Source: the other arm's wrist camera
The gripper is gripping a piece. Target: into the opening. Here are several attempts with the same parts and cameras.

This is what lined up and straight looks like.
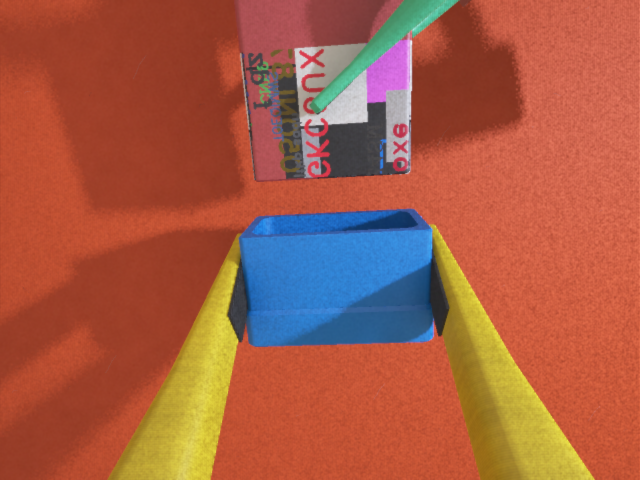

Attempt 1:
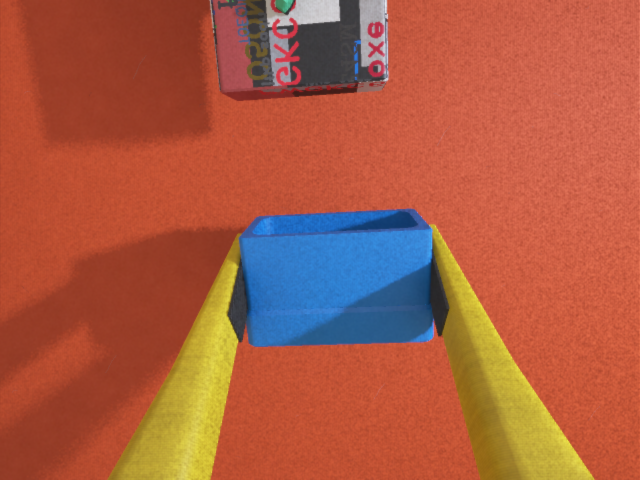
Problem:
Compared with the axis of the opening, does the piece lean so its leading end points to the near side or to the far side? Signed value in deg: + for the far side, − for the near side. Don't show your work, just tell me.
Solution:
-5
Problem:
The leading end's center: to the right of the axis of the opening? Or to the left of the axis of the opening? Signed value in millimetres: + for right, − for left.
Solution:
-8
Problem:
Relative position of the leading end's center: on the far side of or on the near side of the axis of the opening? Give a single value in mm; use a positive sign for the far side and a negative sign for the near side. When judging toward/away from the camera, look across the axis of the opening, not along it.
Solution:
-2
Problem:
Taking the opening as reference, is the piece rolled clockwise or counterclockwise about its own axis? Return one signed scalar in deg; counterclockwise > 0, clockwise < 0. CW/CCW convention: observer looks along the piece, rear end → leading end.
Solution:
-1
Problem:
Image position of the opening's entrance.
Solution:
[334, 221]
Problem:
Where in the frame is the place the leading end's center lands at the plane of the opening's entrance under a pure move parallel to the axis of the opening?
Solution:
[314, 224]

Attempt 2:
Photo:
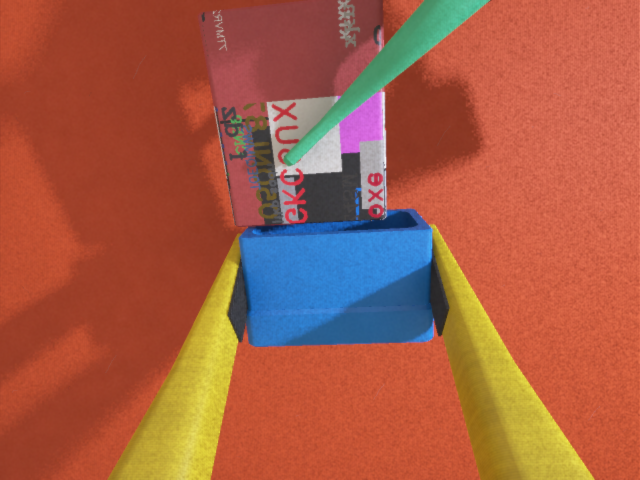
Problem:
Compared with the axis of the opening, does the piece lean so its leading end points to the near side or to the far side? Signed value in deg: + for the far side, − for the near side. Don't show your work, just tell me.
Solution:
4
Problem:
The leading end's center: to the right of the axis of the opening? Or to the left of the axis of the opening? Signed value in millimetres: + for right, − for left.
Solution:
-9
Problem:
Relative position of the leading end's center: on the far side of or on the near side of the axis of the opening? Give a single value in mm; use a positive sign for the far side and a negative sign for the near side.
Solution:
-2
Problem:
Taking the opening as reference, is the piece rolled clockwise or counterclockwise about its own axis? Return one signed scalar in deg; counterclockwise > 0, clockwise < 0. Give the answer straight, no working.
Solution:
-2
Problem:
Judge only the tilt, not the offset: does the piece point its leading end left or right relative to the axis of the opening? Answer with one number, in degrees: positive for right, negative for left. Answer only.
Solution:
1
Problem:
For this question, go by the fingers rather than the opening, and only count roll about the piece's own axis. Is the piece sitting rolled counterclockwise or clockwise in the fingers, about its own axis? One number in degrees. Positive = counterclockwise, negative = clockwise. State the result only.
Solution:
0
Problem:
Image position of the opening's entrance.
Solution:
[334, 221]
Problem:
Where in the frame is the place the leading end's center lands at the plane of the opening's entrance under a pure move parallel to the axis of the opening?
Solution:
[312, 224]

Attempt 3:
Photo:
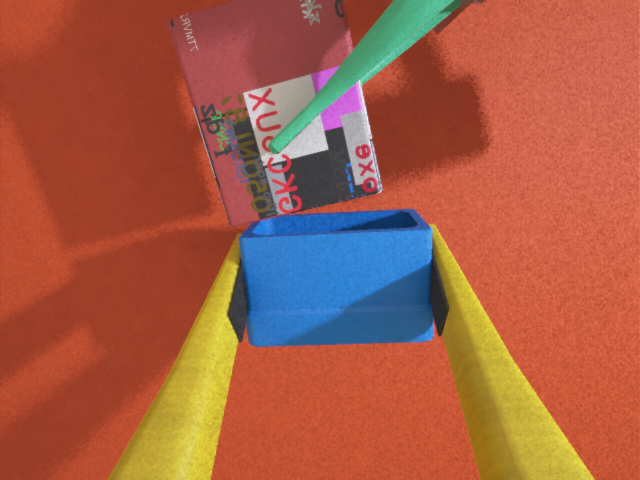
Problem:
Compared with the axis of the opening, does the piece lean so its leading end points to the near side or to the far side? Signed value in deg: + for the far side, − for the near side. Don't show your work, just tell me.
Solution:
-4
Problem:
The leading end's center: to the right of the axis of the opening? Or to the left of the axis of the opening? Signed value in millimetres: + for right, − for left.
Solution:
-10
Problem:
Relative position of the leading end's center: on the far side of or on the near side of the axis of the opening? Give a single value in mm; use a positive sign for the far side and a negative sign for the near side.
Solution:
-5
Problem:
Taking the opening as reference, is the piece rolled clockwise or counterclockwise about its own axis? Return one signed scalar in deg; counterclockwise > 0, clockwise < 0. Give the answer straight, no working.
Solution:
-1
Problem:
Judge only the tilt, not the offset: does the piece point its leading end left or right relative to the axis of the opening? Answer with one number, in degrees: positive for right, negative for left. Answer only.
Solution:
10
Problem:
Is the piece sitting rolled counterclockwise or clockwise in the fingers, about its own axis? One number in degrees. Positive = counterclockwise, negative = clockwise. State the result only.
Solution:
0
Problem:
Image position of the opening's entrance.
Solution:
[334, 221]
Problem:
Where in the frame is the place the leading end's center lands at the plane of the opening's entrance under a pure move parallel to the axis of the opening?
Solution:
[308, 226]

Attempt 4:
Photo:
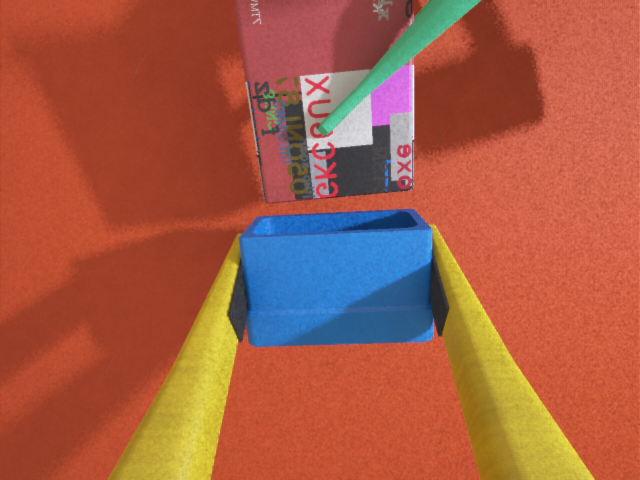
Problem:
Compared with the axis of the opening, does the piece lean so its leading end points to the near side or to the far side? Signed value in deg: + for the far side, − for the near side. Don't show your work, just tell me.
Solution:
5
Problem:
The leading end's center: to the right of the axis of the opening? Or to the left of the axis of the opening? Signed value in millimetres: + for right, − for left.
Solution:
2
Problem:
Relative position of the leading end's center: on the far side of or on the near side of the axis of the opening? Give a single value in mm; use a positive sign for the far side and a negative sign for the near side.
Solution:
4
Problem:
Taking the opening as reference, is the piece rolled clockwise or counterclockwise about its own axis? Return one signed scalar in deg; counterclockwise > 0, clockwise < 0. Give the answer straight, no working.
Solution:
3
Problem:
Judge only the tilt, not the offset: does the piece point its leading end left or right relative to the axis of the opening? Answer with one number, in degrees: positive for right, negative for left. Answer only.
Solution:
2
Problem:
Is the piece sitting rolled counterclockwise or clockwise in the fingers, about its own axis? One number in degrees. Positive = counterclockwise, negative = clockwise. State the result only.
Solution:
0
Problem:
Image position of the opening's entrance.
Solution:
[334, 221]
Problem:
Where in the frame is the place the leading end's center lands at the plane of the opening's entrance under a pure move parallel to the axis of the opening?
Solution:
[338, 219]

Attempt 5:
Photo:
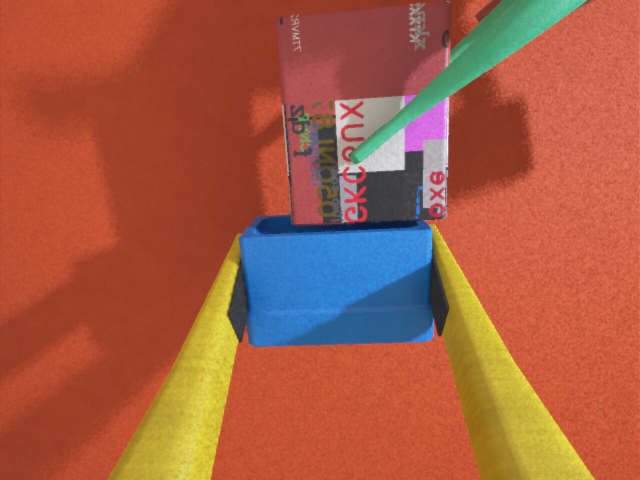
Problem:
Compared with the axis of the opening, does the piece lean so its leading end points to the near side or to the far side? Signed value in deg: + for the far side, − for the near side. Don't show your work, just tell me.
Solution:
-3
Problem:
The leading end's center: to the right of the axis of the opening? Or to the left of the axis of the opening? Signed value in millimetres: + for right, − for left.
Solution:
13
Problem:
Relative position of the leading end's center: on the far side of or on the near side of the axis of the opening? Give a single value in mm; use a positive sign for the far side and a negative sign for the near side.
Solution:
-2
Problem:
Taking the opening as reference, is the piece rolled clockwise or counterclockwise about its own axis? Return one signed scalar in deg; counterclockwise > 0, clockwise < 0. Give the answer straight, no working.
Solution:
-2
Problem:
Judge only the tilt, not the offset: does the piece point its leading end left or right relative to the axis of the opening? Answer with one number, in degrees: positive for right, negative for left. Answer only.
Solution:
0
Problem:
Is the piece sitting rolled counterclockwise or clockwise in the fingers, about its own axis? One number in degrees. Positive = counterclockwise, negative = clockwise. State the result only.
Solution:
0
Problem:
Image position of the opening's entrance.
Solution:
[334, 221]
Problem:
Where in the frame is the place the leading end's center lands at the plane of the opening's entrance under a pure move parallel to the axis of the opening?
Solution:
[366, 221]
